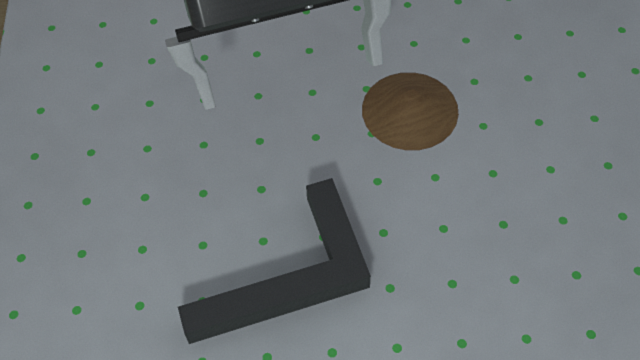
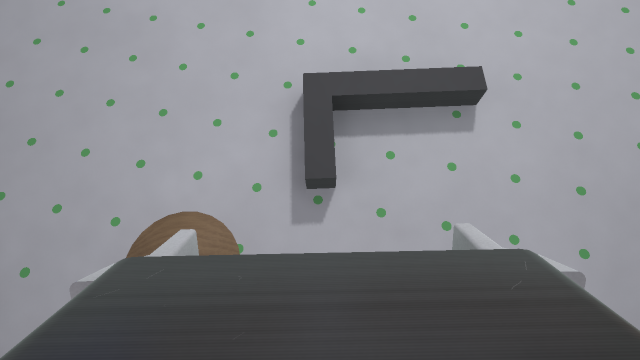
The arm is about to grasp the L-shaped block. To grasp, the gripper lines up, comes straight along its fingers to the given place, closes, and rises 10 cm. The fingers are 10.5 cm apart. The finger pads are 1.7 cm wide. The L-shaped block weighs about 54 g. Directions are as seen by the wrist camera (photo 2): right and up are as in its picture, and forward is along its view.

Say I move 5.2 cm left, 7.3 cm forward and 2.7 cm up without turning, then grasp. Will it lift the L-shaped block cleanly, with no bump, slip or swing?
No
